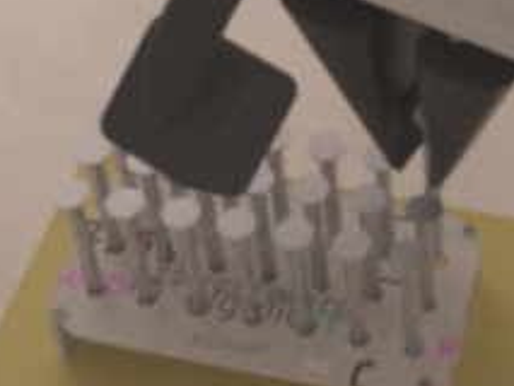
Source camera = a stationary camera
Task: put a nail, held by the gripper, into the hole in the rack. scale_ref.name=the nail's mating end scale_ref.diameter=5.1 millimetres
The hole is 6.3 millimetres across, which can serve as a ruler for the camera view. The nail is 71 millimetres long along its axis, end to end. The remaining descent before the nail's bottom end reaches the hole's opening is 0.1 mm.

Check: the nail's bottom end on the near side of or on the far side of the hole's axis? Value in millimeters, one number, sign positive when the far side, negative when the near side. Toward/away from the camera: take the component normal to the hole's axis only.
-2.3

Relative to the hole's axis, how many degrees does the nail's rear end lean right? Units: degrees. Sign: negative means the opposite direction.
0
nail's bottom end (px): [434, 267]
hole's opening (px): [439, 261]
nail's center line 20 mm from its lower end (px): [433, 227]
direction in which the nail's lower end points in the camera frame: [0.01, 0.68, 0.74]
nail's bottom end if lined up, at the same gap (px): [439, 261]
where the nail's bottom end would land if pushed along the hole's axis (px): [434, 267]
